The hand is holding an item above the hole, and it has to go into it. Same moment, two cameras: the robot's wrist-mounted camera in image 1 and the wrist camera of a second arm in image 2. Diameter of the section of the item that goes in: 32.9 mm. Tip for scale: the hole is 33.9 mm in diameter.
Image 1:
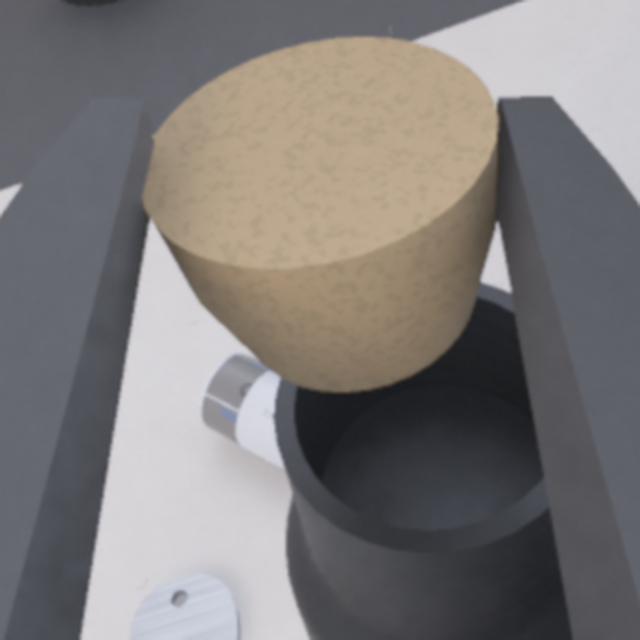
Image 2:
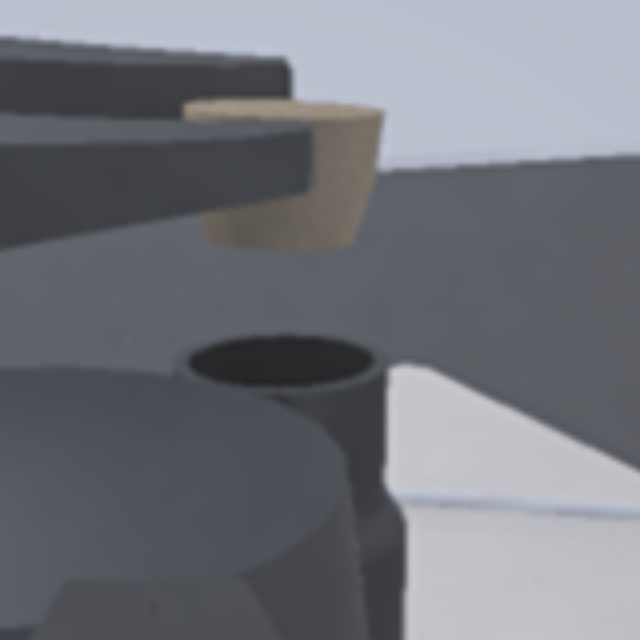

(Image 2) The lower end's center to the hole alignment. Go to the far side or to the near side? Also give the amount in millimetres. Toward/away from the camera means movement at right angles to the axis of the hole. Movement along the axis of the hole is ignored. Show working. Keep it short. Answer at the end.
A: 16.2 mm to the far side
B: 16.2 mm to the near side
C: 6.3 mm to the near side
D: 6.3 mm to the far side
Image 2: lower end at (279, 238), hole at (281, 360)
Image 1: lower end at (357, 292), hole at (428, 396)
Let g be the gap along the axis, d the offset away from image 2's camera, and s the offset to the right in image 2
s ≈ -0.2 mm
In image 2 it looks 21.4 mm out along the axis: 0.96 g + 0.28 d = 21.4
In image 1 it looks -6.3 mm across the axis (right is positive): -0.99 d + 0.11 s = -6.3
Solving: g = 20.4 mm, d = 6.3 mm
Answer: C

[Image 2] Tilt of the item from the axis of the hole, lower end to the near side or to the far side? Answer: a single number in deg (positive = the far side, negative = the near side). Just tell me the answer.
-3

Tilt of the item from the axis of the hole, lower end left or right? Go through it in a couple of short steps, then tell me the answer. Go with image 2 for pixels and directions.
Lower end at (279, 238)
20 mm back along its center line: (284, 121)
If it were straight, that would be at (278, 122)
The difference has a component of 5.3 px right
At about 5.78 px/mm, that's 5.3 / 5.78 = 0.9 mm
Its top leans asin(0.9 / 20) = 3° that way, so its lower end points left
Answer: left

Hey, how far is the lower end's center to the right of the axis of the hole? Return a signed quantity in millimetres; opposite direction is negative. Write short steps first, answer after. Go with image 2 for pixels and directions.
Lower end at (279, 238), hole at (281, 360)
Gap along the axis ≈ 20.5 mm
Pushed straight in, it lands at (280, 350)
Its miss has a component of 0.9 px left
Scale that way ≈ 5.49 px/mm
Offset = 0.9 / 5.49 = 0.2 mm
Answer: -0.2
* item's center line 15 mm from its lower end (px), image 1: (330, 191)
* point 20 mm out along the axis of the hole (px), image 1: (414, 291)
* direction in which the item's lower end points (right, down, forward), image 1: [0.19, 0.79, 0.59]
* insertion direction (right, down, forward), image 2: [0.03, 0.90, 0.44]
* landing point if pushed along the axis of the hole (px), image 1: (377, 399)

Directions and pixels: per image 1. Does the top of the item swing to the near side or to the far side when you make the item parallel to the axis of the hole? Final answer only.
near side

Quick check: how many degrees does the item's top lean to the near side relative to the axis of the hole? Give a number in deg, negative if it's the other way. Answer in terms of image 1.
-3
